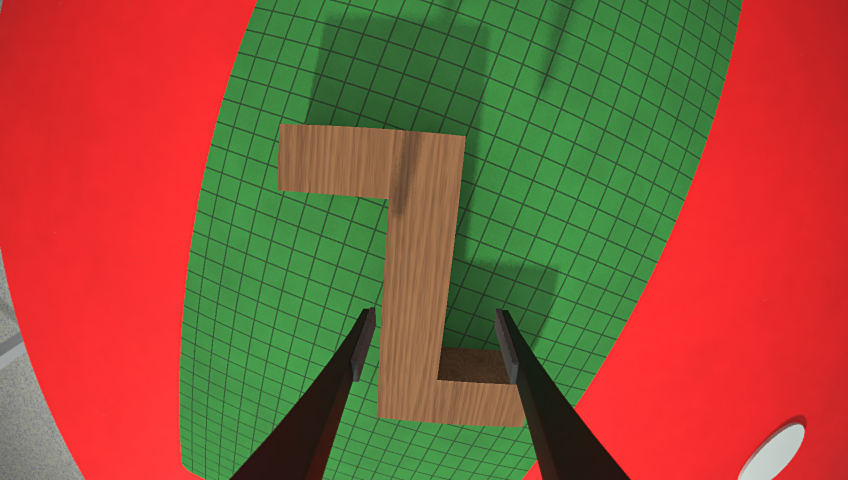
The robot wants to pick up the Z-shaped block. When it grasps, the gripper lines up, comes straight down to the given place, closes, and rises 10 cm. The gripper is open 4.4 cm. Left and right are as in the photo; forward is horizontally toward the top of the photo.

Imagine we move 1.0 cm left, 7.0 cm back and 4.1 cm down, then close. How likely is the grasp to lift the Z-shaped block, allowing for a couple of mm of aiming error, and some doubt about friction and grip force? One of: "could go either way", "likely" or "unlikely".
unlikely

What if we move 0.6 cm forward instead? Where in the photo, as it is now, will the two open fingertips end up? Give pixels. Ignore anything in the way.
(375, 301) and (496, 302)

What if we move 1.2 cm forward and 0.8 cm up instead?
(370, 294) and (500, 295)
